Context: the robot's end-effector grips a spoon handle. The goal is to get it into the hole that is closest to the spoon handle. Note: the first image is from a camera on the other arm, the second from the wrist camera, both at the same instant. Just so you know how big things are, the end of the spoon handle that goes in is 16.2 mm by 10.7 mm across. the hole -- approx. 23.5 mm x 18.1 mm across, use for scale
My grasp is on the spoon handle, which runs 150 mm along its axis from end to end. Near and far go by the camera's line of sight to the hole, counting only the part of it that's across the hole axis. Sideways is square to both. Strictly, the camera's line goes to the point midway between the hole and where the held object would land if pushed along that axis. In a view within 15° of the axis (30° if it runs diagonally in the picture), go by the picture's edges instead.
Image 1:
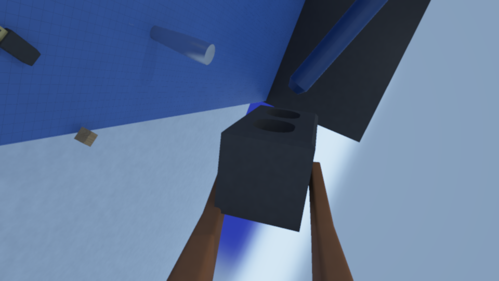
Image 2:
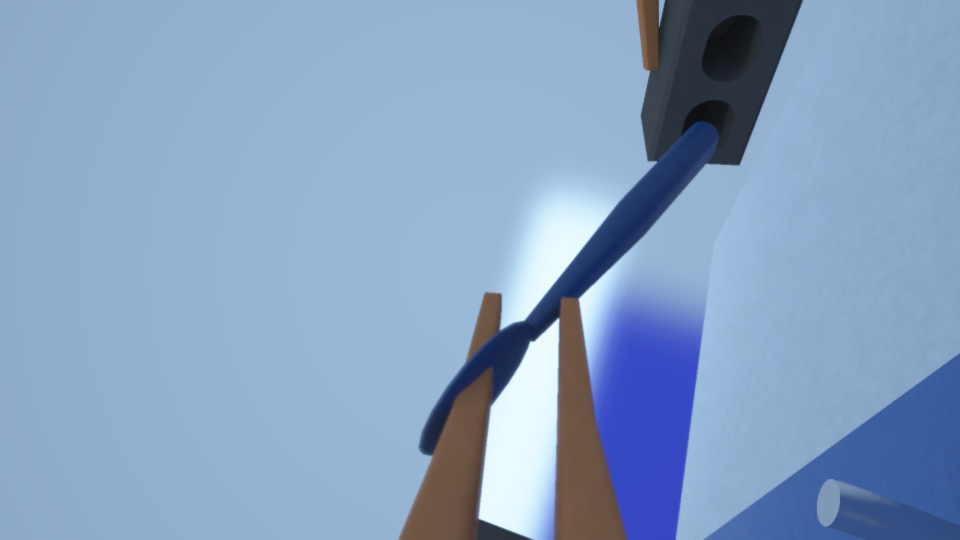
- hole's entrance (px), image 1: (283, 113)
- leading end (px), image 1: (293, 89)
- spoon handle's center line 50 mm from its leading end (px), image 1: (368, 4)
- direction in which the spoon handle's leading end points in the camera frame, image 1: [-0.62, 0.71, 0.33]
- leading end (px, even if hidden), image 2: (706, 136)
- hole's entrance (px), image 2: (707, 127)
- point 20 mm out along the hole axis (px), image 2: (716, 158)
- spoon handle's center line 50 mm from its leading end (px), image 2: (639, 210)
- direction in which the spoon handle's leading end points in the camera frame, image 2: [0.63, -0.59, 0.51]
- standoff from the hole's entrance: 13.7 mm
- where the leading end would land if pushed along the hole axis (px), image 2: (700, 116)
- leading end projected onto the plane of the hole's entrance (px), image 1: (289, 116)
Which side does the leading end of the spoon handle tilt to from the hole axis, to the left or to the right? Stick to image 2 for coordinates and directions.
right
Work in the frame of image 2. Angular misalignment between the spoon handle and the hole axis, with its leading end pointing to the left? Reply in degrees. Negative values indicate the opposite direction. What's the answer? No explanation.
-29
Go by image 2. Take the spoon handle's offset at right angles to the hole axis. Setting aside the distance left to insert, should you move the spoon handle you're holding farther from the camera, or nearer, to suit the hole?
Farther
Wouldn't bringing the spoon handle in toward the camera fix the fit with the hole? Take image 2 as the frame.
No
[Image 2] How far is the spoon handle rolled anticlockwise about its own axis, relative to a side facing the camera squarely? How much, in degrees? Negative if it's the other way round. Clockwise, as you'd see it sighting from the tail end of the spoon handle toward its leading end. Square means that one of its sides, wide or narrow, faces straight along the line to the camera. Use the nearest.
22
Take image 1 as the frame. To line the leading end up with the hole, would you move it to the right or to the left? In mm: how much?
left, 3.4 mm
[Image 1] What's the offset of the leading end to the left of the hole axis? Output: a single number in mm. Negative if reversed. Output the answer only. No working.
-3.4
